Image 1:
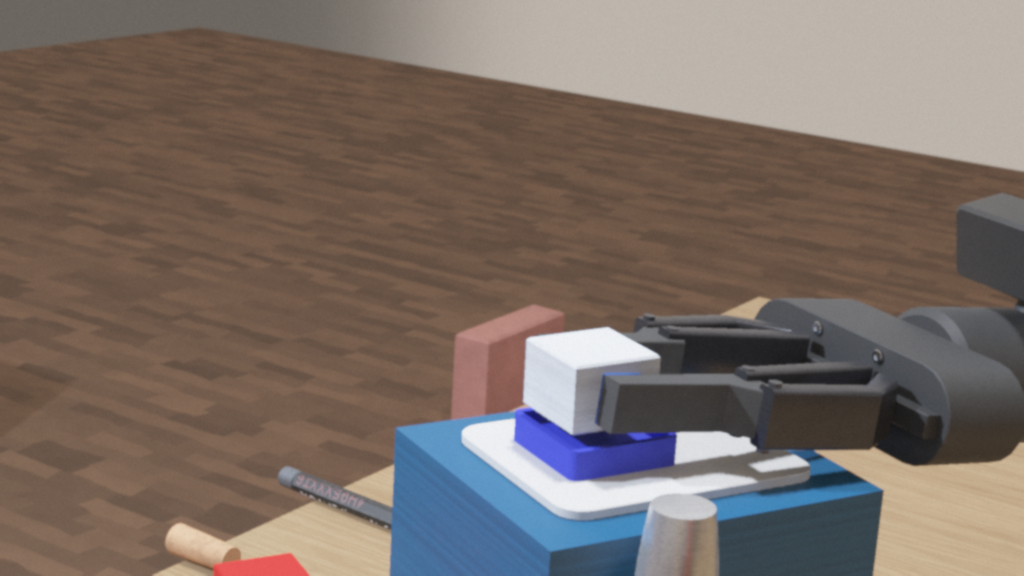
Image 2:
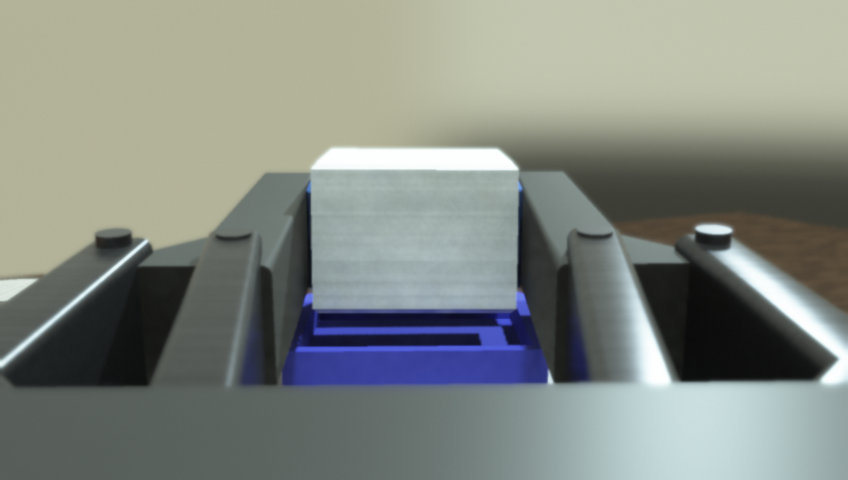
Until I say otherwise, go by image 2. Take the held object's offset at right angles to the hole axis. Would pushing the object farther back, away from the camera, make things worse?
Yes

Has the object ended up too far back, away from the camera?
Yes
